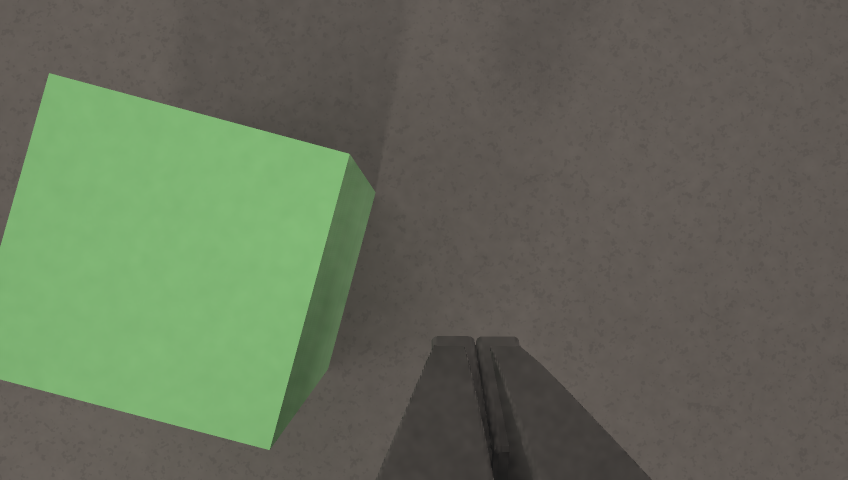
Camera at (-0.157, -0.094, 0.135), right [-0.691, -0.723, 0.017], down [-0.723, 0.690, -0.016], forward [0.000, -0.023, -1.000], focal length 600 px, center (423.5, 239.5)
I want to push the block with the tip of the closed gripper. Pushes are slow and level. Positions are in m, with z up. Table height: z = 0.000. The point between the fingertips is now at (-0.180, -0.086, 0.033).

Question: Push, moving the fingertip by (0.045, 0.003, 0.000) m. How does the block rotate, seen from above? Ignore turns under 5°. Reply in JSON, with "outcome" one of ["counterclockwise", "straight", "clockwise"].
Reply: {"outcome": "counterclockwise"}

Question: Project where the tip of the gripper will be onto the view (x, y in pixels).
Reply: (275, 207)

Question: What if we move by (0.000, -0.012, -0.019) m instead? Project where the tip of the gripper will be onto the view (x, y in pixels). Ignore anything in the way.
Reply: (506, 323)
